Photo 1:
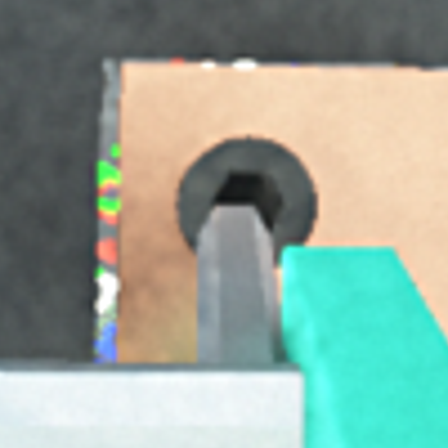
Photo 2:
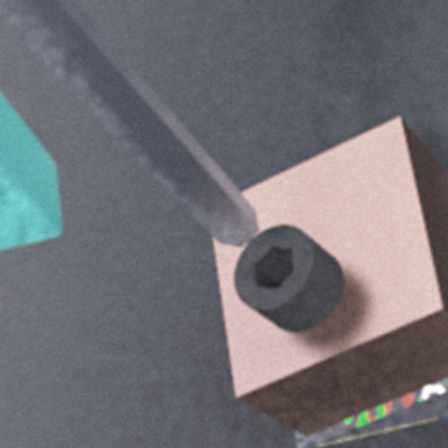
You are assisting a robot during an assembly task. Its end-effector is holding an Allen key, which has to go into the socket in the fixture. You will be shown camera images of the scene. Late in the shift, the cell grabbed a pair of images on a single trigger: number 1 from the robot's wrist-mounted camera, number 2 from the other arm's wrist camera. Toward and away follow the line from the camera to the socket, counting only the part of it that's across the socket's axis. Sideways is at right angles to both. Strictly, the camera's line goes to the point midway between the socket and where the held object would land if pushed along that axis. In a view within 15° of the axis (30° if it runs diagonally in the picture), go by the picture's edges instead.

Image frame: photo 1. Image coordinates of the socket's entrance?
(248, 204)

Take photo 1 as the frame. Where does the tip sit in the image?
(234, 235)

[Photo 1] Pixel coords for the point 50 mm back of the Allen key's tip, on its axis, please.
(244, 363)

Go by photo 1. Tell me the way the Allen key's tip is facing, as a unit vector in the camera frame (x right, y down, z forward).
[0.05, -0.04, 1.00]

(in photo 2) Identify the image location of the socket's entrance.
(273, 266)

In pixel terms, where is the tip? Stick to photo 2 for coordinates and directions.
(239, 228)

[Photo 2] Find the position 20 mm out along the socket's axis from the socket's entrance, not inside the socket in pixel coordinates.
(172, 190)

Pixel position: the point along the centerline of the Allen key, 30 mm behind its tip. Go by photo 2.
(100, 76)

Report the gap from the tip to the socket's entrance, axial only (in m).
0.0116 m

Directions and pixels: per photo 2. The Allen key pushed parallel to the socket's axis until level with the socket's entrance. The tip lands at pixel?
(293, 270)

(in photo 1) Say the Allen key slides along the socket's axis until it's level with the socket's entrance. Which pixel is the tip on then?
(226, 236)

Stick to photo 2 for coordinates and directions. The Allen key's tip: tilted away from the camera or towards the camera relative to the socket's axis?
away

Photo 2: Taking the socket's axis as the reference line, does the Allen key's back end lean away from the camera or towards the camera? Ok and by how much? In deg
towards, 8°

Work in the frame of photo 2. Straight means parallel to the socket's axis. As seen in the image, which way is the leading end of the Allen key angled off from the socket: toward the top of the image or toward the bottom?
bottom

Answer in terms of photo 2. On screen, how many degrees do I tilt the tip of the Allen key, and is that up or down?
7°, up

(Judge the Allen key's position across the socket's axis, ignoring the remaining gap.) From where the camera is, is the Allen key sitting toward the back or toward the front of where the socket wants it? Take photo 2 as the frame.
front

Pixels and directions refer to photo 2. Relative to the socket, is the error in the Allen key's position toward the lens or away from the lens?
Toward the lens

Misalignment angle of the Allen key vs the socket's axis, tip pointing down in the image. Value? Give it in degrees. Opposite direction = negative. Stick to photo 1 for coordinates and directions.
-10

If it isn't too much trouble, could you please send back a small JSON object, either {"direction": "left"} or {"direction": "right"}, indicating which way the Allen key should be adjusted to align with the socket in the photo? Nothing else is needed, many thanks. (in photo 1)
{"direction": "right"}

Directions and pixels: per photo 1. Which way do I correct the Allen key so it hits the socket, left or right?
right
